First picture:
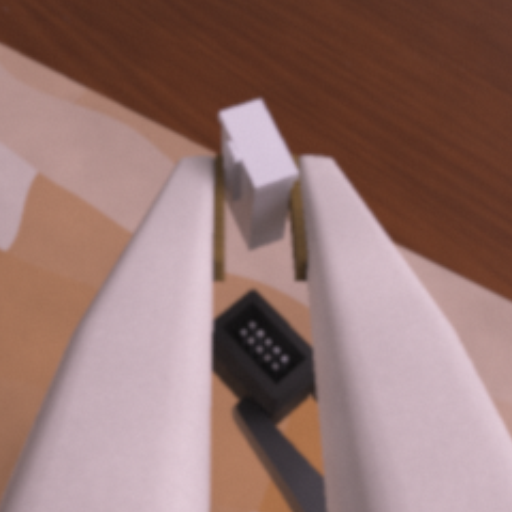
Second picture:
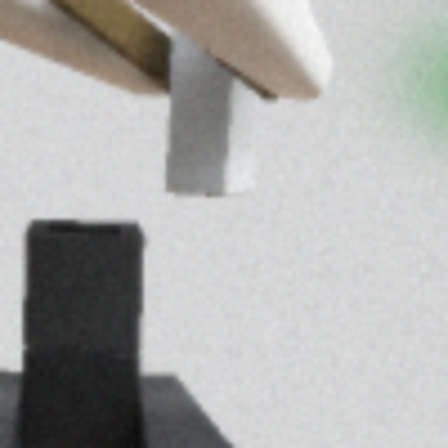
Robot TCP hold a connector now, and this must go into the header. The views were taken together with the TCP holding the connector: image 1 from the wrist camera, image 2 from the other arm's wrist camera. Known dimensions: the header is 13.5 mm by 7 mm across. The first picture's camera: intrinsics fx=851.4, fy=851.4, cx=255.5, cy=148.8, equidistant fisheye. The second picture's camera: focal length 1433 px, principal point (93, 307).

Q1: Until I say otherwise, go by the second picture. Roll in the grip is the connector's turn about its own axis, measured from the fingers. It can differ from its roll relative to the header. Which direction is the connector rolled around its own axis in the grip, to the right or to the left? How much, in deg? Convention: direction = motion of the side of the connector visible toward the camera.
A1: 22.0° right

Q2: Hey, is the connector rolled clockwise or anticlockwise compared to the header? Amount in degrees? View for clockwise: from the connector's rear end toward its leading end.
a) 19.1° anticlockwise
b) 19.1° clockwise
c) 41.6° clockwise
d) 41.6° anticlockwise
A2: b

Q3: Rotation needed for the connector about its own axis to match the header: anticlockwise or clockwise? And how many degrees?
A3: 19.1° anticlockwise

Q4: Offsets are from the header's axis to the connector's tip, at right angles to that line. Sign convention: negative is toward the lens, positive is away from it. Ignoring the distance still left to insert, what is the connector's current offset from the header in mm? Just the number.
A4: 18.9

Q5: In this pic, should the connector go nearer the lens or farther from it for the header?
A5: Nearer

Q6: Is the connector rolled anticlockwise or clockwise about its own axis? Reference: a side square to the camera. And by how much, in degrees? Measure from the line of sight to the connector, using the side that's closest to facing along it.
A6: 14.1° clockwise

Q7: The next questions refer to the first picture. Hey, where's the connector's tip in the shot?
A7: (251, 214)

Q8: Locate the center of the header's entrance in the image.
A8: (264, 342)

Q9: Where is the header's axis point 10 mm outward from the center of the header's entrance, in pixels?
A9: (266, 321)

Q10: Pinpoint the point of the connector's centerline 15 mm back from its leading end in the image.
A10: (255, 170)

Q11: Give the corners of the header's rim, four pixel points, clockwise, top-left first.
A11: (221, 326), (252, 301), (307, 357), (276, 385)

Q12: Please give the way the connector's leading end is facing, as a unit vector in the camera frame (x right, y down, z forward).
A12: [-0.05, 0.54, 0.84]

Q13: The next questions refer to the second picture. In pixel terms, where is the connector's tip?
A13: (210, 193)

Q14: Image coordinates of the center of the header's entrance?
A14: (85, 227)

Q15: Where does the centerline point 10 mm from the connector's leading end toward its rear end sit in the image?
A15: (215, 100)

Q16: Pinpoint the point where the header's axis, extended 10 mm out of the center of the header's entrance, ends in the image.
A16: (87, 122)

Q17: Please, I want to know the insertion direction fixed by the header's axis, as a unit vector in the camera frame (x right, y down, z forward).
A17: [-0.03, 0.99, 0.14]

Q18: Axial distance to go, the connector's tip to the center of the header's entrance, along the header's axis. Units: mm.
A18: 2.7 mm

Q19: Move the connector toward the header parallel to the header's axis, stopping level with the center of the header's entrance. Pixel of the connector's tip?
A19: (209, 217)

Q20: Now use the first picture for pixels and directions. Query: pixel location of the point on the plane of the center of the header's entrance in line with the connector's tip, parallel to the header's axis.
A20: (251, 221)

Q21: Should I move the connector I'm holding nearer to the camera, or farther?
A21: I should move it nearer.

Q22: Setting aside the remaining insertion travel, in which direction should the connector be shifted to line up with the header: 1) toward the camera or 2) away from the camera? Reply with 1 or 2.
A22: 1
